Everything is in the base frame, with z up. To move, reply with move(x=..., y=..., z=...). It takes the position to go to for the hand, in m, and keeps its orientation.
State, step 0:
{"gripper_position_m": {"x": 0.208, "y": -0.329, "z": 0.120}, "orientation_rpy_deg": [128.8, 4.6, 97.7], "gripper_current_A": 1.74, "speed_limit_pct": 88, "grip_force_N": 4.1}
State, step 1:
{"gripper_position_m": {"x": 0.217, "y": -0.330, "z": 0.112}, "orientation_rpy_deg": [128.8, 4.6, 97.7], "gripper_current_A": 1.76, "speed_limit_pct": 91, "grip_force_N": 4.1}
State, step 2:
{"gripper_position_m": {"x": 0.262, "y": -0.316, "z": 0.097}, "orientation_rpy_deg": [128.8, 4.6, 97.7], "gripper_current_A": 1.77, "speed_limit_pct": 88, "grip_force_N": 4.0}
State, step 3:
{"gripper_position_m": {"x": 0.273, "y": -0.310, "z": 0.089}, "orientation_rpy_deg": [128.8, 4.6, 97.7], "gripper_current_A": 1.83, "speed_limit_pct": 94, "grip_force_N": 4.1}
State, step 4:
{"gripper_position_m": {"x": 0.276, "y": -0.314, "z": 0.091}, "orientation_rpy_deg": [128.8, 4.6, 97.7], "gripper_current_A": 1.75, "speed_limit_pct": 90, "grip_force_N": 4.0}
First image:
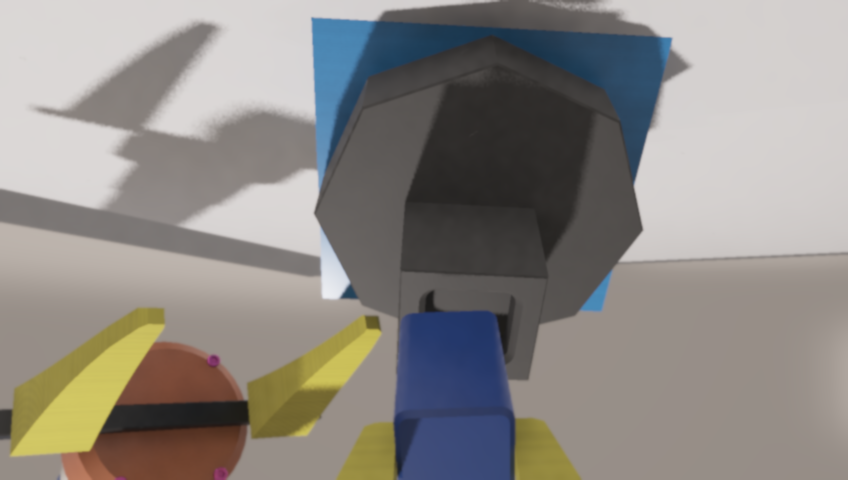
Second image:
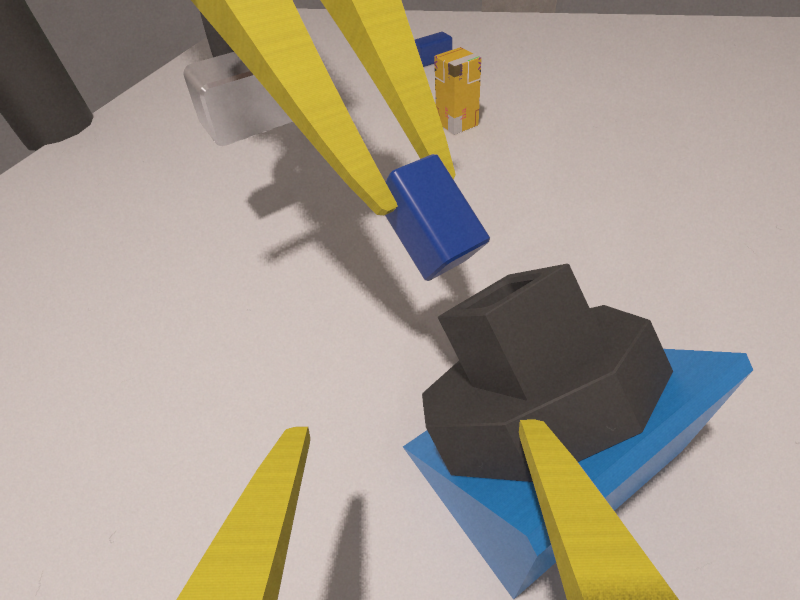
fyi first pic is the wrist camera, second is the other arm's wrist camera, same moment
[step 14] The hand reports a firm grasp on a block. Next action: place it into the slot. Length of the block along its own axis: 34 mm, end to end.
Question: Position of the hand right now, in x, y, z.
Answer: {"x": 0.276, "y": -0.314, "z": 0.091}
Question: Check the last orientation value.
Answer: [128.8, 4.6, 97.7]
